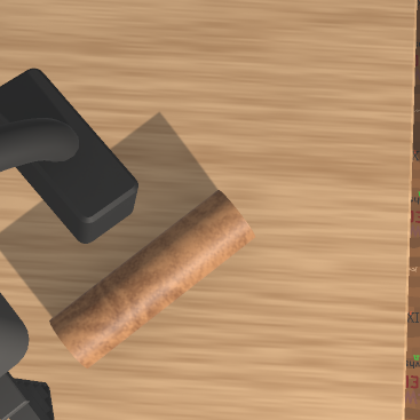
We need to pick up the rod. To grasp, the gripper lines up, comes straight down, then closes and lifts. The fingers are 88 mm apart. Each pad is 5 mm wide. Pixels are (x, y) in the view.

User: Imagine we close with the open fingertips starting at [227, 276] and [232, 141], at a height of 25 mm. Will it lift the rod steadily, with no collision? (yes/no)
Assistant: no
